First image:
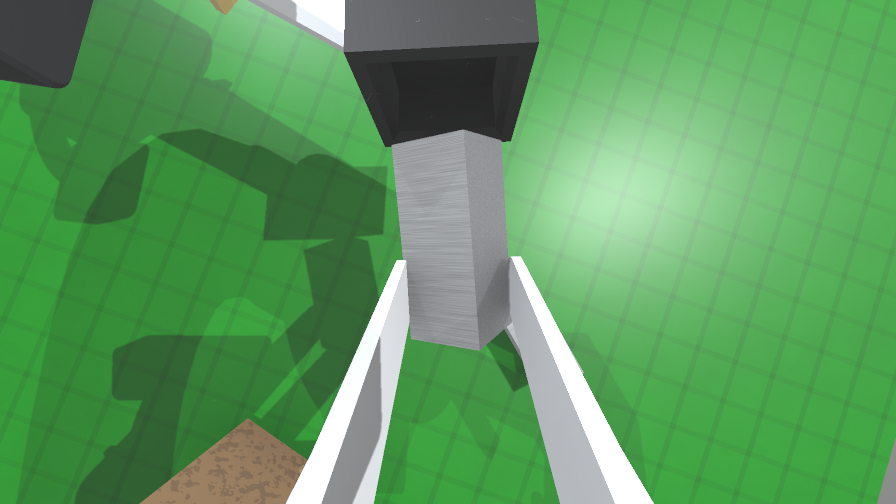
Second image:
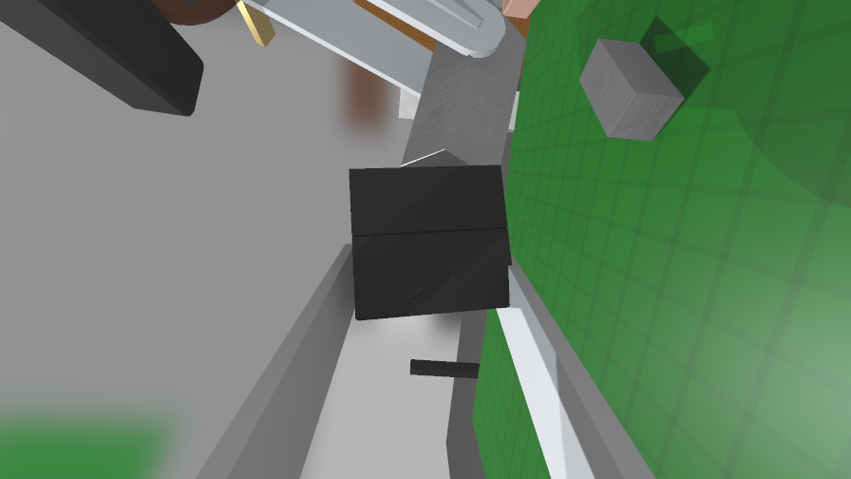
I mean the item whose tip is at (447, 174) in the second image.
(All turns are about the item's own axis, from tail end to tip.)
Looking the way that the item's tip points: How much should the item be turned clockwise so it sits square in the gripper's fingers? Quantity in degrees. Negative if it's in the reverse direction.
31

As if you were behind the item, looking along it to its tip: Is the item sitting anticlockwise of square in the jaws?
Yes

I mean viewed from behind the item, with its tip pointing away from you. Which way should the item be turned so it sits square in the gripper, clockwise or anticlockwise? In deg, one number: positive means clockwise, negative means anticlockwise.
31

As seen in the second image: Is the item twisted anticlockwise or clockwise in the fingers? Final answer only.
Clockwise
